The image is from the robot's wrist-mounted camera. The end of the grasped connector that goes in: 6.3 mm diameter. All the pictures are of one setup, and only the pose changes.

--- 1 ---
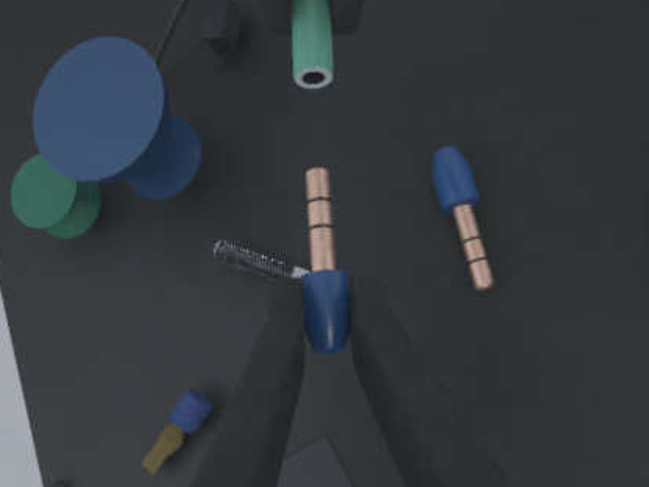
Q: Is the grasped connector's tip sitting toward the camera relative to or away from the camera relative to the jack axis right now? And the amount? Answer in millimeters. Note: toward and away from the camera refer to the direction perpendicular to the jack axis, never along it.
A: away, 1.5 mm

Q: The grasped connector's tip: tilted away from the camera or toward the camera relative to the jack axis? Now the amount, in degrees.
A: toward, 3 deg
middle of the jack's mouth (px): [313, 78]
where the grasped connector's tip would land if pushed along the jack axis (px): [313, 81]

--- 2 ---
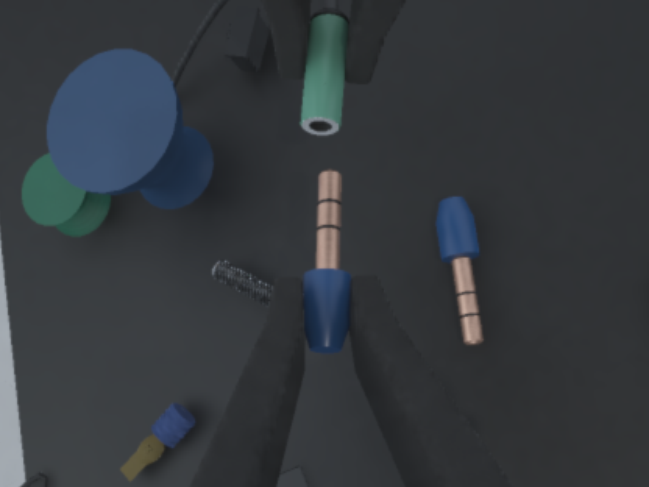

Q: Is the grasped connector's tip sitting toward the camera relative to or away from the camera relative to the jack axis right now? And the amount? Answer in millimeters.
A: away, 0.9 mm

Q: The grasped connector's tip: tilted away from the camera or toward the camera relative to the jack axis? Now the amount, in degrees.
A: away, 3 deg
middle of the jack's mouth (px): [320, 126]
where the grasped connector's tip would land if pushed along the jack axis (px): [334, 128]

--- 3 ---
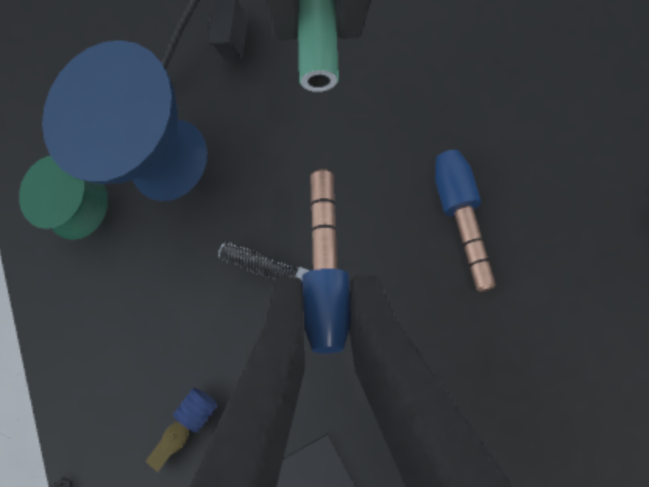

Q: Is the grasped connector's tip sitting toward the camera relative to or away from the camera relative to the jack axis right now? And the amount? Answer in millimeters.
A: 0.0 mm

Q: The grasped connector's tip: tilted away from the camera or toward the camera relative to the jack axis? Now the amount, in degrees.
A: 0 deg
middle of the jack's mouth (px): [318, 81]
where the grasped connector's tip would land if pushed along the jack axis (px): [318, 81]

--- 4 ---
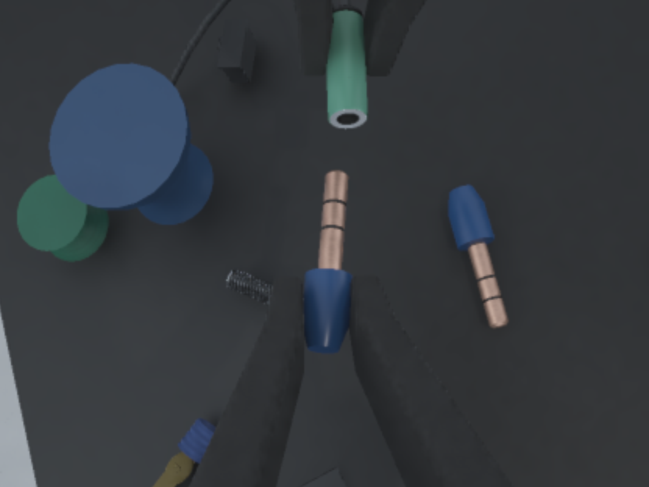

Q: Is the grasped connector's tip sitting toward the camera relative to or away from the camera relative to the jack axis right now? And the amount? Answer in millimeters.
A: toward, 0.5 mm

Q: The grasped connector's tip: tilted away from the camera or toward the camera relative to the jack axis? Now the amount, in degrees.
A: away, 1 deg
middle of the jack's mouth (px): [348, 118]
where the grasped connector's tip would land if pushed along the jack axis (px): [335, 118]

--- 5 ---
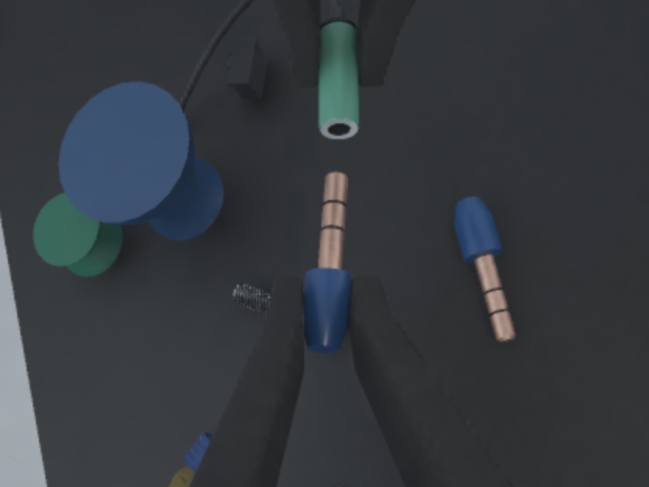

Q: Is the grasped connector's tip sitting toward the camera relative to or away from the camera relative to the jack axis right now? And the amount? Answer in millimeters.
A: away, 1.4 mm

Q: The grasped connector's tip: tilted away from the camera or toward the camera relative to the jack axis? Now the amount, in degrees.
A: 0 deg
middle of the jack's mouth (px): [339, 129]
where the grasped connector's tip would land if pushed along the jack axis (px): [336, 132]

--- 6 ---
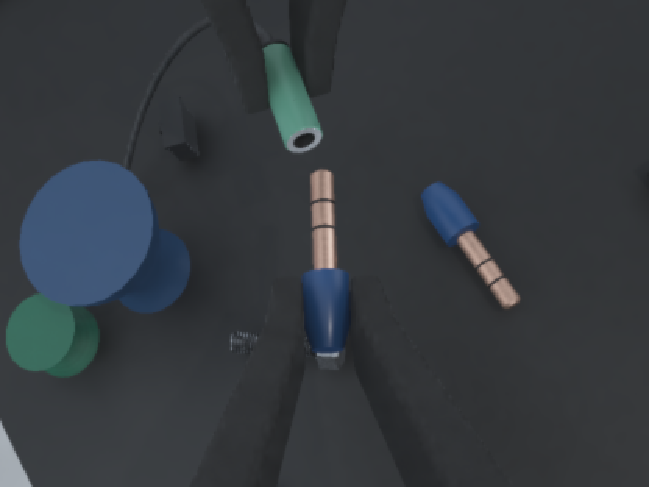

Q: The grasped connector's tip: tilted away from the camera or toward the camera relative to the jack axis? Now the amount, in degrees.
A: toward, 5 deg
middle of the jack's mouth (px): [304, 140]
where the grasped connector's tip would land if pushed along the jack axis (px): [309, 138]

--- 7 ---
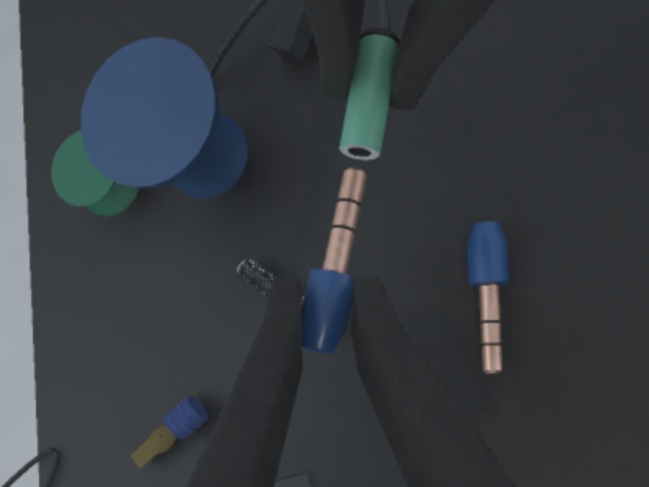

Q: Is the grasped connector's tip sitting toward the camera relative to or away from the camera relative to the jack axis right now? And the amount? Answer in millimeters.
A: away, 0.1 mm

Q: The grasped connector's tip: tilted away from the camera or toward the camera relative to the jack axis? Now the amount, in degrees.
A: away, 2 deg
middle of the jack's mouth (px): [359, 152]
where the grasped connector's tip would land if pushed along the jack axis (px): [359, 152]
